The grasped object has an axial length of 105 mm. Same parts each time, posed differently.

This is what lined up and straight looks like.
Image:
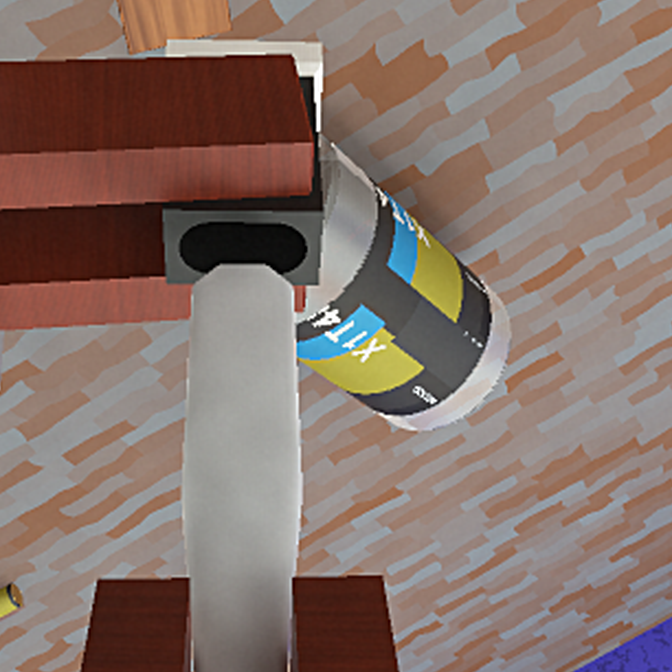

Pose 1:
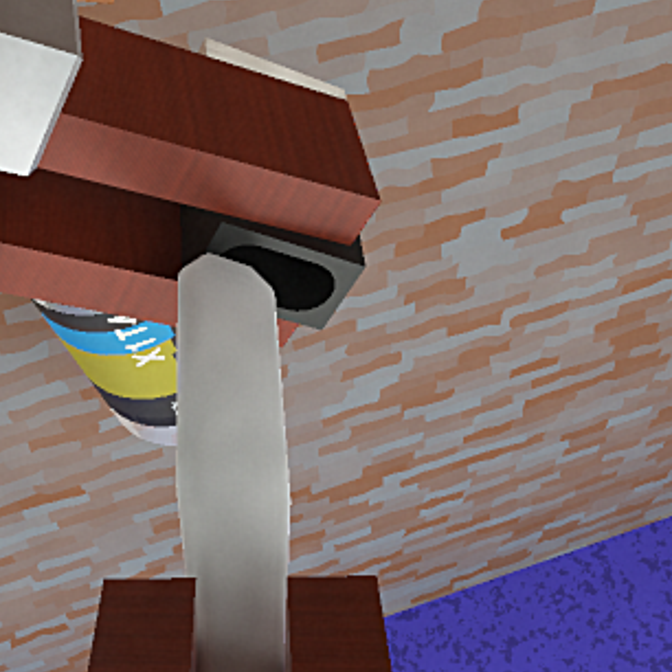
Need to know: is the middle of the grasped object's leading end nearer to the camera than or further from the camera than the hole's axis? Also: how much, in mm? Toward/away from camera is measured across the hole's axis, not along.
nearer, 4.0 mm
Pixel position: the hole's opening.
[274, 279]

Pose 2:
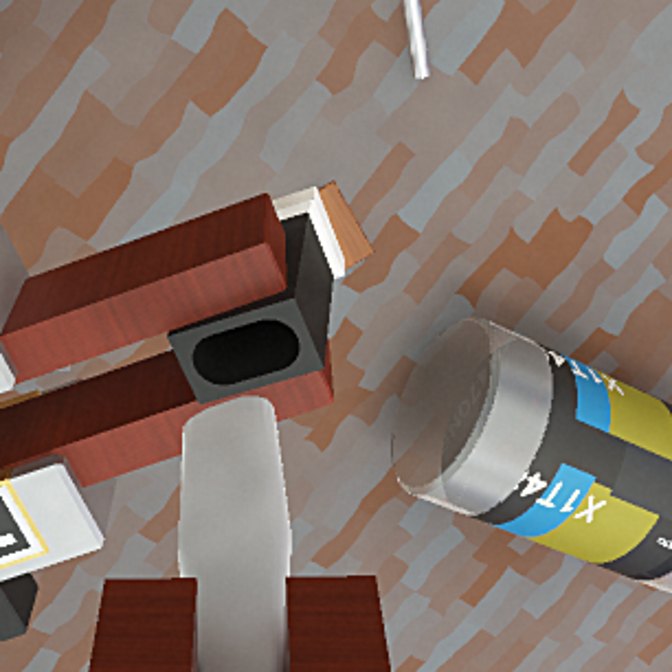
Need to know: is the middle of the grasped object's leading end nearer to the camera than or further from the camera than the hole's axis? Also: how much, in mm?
0.0 mm
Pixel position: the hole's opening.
[245, 352]

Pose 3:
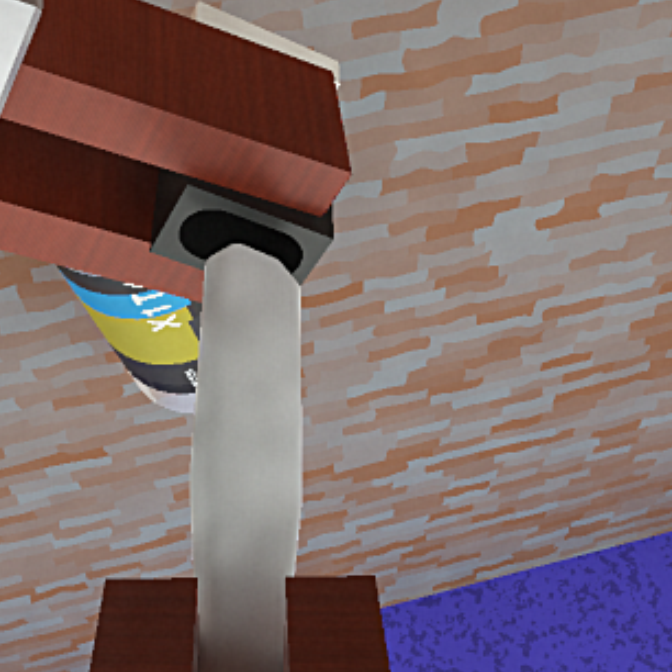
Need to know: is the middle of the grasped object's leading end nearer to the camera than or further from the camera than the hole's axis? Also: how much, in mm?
nearer, 1.9 mm
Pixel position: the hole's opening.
[241, 245]

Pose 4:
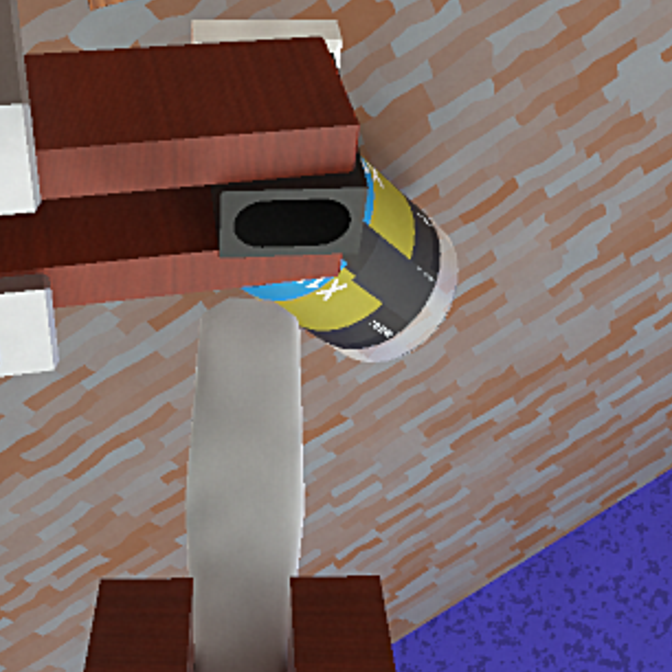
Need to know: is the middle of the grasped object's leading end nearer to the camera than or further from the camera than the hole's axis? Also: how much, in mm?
nearer, 1.5 mm
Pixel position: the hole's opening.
[292, 223]

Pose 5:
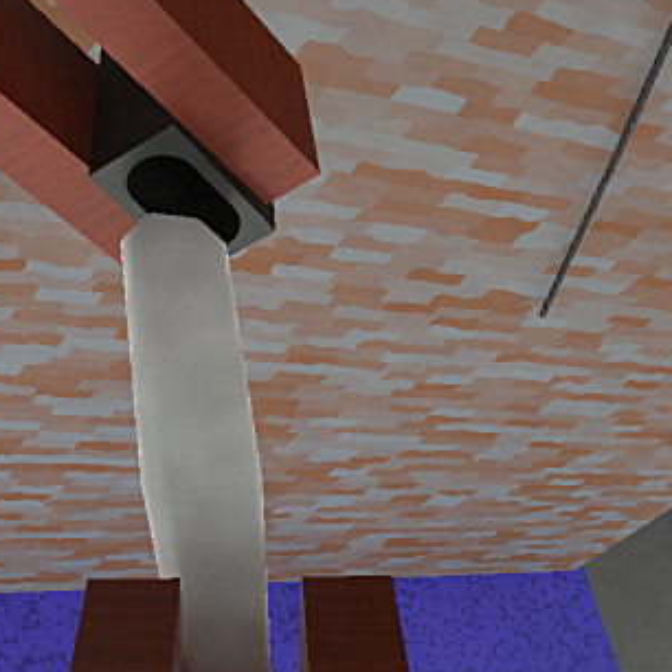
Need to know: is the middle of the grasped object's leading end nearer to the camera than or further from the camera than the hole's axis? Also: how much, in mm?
further, 1.6 mm
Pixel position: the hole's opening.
[184, 204]

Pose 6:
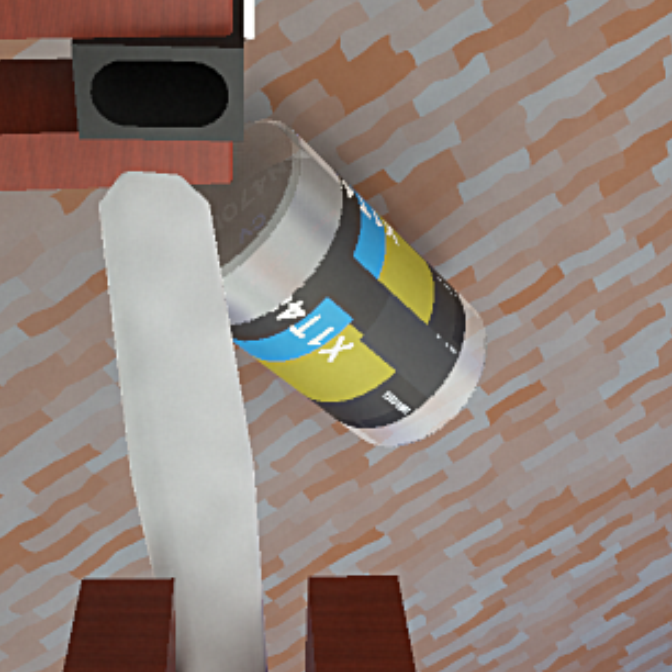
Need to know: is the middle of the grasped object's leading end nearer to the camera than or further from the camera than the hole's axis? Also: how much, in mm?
further, 4.1 mm
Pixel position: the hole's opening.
[160, 94]

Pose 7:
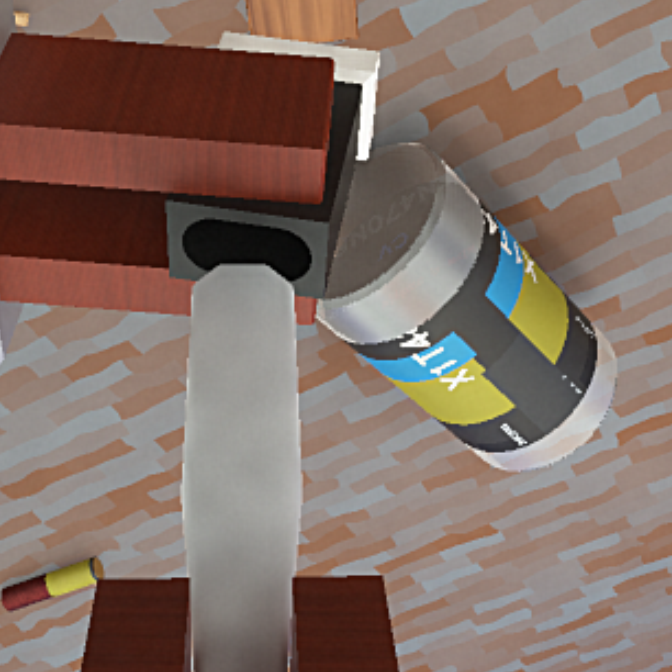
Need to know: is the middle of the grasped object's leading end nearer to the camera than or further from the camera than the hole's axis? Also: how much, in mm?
further, 3.3 mm
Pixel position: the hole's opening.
[246, 251]
